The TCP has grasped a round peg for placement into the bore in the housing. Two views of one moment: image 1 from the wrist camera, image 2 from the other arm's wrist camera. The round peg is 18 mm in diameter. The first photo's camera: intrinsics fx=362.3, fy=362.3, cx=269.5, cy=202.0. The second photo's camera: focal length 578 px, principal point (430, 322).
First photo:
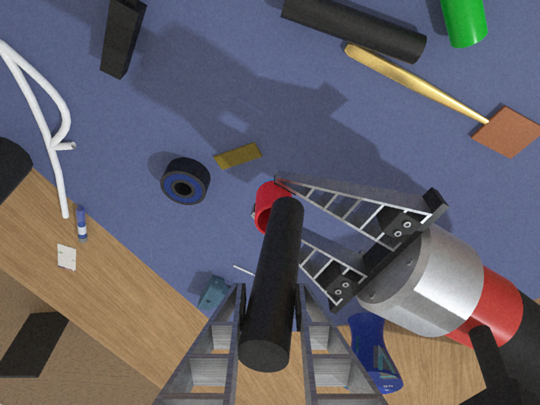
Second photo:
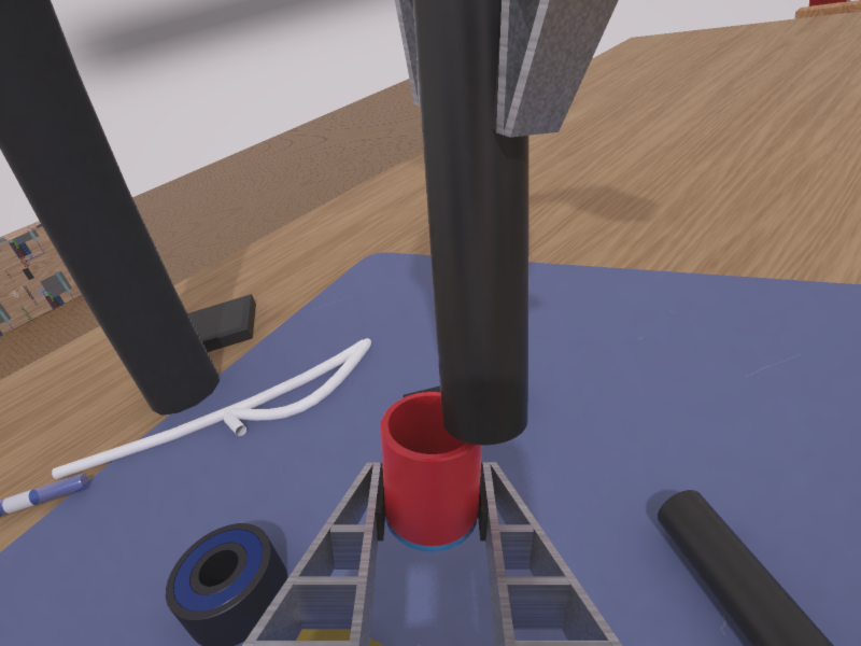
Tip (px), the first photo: (287, 210)
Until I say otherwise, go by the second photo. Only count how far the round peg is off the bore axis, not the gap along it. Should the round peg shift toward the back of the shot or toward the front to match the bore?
Toward the back
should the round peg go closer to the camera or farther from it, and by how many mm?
farther from the camera, 1 mm
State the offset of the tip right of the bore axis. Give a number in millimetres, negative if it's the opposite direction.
11
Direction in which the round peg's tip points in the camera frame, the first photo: [0.14, -0.54, 0.83]
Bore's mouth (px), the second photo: (431, 423)
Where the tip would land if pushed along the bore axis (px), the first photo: (287, 208)
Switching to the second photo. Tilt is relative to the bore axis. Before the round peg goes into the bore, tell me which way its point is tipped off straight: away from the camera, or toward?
Toward
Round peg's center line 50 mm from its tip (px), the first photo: (276, 277)
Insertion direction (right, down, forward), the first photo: [0.00, -0.55, 0.84]
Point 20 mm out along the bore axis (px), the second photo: (432, 345)
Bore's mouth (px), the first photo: (274, 221)
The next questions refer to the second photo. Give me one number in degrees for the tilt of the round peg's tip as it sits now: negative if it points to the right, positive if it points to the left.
-4°
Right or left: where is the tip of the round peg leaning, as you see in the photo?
right
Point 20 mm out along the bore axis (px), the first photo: (274, 244)
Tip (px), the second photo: (485, 418)
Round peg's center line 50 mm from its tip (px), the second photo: (476, 180)
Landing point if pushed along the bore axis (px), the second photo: (484, 427)
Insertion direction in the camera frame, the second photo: [0.00, 0.85, 0.52]
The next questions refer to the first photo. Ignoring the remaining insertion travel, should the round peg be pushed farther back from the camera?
Yes.
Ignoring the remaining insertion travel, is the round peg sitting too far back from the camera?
No.
